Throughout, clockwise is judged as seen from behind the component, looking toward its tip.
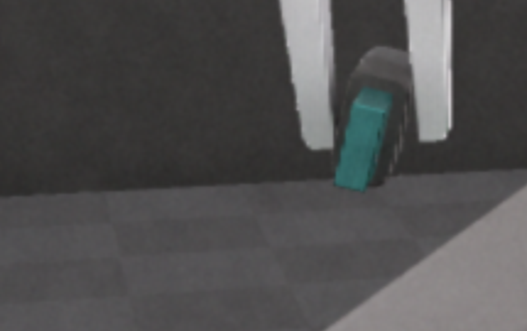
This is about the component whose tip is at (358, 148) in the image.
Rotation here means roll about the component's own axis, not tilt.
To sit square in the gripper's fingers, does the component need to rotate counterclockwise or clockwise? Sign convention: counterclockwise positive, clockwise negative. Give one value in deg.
-19
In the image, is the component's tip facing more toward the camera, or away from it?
toward
